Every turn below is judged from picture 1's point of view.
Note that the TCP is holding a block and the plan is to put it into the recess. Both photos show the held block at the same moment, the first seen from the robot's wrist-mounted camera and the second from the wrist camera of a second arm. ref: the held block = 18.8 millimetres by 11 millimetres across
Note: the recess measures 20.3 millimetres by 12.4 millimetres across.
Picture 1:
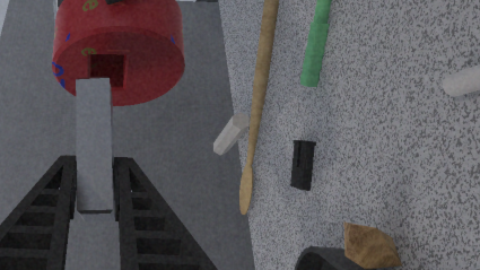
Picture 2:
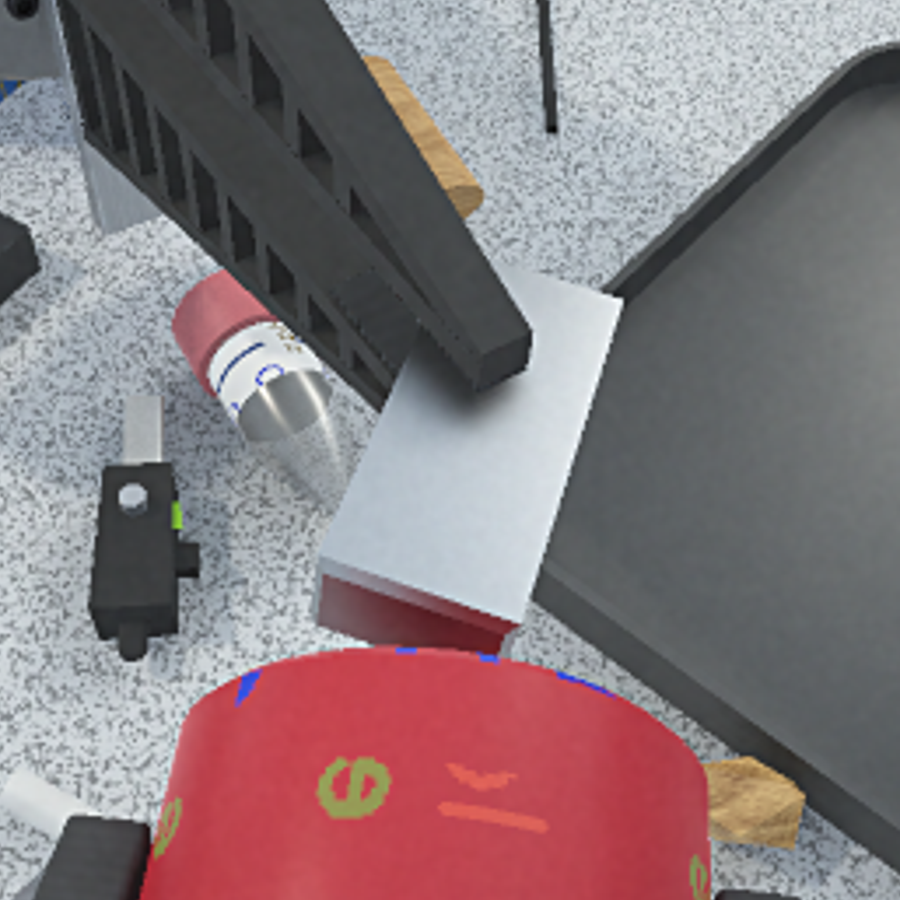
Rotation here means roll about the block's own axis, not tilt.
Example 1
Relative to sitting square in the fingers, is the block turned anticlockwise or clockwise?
Anticlockwise
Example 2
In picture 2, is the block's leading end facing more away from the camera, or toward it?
Toward
